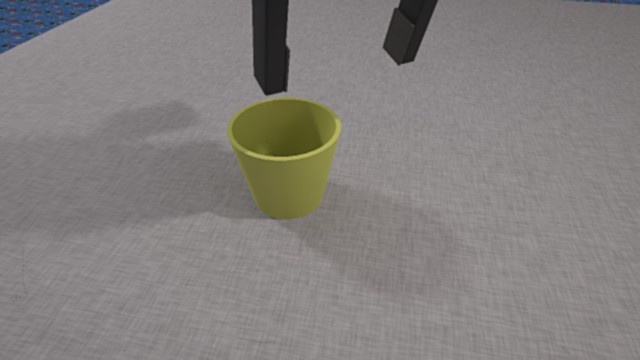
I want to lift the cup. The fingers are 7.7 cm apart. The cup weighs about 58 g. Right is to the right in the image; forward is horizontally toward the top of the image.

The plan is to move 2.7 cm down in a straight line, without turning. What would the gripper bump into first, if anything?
Nothing
